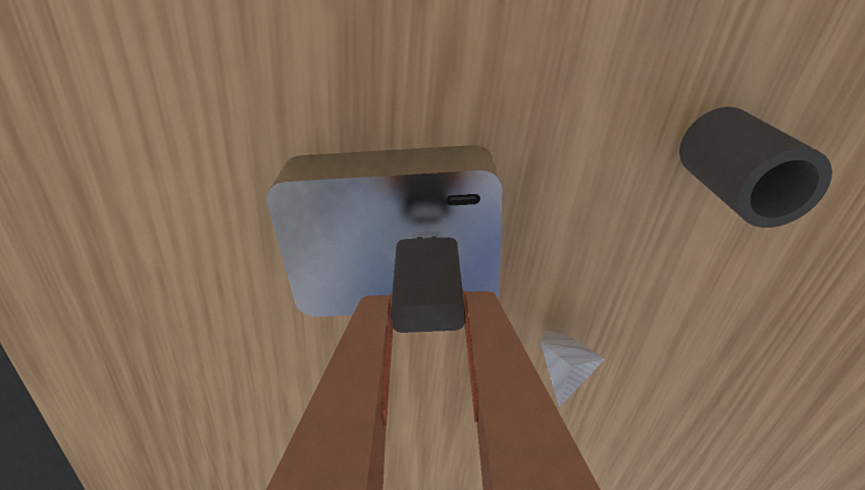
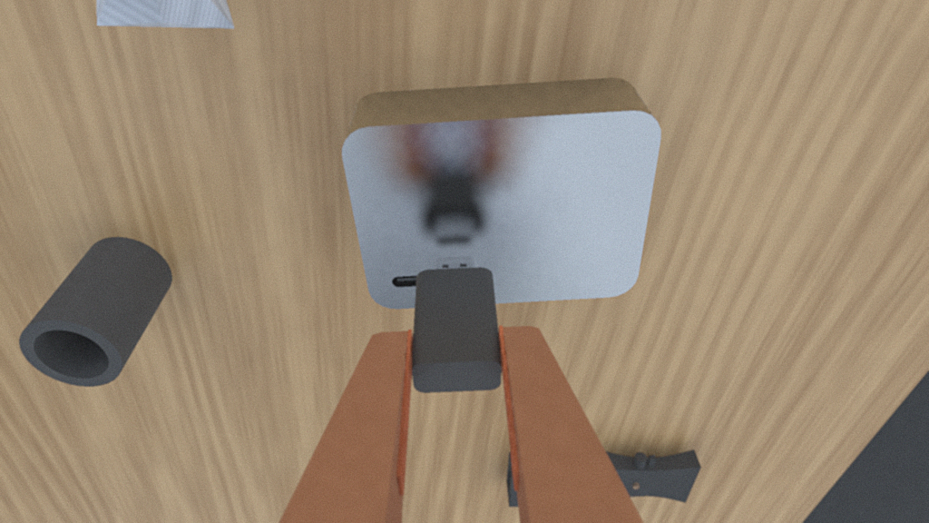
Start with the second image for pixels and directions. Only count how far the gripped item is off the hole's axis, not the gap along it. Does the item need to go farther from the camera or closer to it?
Farther from the camera, by 8.8 mm.

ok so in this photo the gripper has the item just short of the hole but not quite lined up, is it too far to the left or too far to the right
too far to the right
